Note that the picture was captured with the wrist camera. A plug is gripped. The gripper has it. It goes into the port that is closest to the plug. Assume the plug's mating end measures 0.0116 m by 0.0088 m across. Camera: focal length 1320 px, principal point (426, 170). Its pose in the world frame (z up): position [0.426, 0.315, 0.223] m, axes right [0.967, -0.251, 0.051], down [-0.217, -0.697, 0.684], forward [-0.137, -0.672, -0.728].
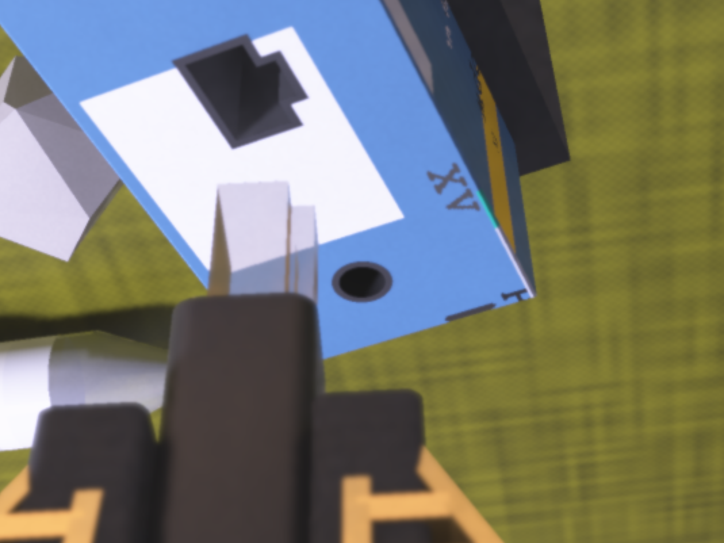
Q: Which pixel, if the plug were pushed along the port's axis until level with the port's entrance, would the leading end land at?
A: (267, 85)

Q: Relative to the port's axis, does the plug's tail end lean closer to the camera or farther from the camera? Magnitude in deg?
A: 0.0°

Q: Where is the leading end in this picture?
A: (259, 223)

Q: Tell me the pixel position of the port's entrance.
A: (239, 93)

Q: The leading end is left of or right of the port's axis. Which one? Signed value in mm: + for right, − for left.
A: +2.9

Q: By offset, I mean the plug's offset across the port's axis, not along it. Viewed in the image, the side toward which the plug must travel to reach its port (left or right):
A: Left

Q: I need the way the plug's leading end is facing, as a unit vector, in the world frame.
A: [0.00, 0.00, -1.00]

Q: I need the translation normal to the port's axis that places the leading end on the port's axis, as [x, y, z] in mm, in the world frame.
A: [-3.3, -0.3, 0.0]

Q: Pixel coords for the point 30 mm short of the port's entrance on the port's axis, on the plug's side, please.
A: (222, 304)

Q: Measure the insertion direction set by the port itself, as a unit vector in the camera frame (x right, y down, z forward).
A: [-0.05, -0.68, 0.73]

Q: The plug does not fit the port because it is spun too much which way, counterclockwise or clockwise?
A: clockwise

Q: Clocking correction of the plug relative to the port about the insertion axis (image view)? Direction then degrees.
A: CCW 20.9 deg

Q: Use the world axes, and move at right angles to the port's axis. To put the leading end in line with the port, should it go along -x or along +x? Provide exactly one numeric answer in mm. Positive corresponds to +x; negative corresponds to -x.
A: -3.3

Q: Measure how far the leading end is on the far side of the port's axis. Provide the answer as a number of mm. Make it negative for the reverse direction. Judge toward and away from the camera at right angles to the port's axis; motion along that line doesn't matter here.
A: -1.5

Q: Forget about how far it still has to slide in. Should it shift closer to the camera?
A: No
